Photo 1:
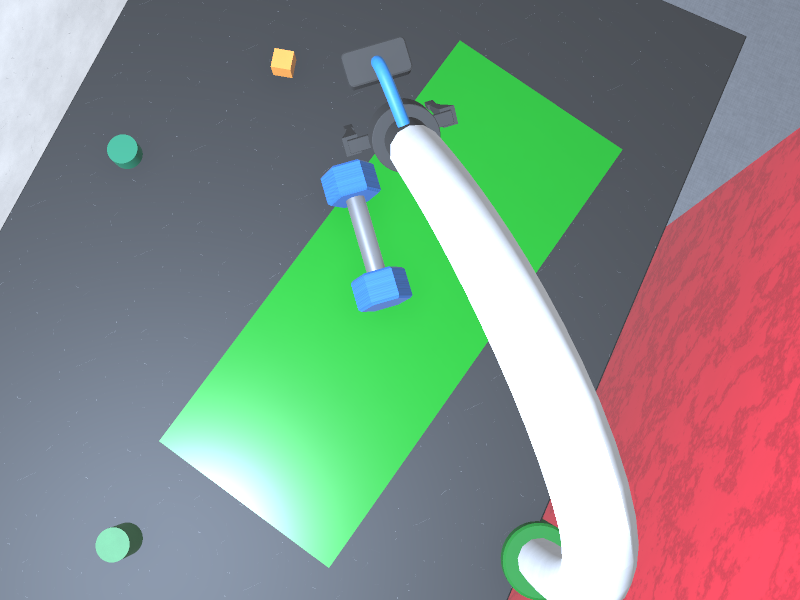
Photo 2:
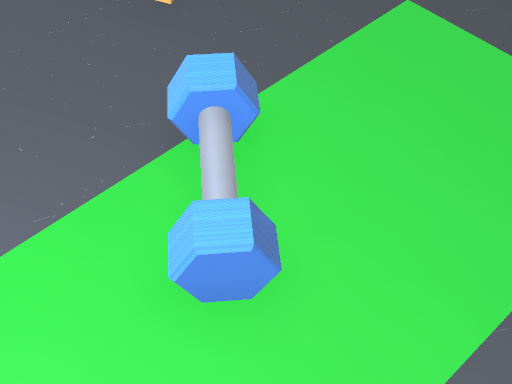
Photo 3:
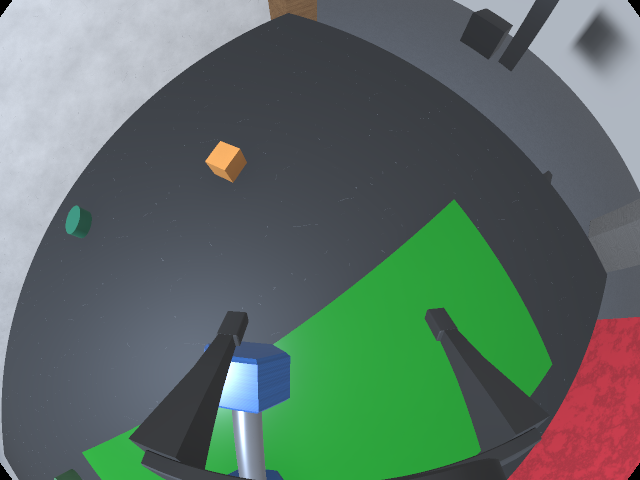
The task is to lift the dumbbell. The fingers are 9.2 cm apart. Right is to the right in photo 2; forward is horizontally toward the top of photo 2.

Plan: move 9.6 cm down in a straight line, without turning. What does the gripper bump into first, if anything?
The dumbbell
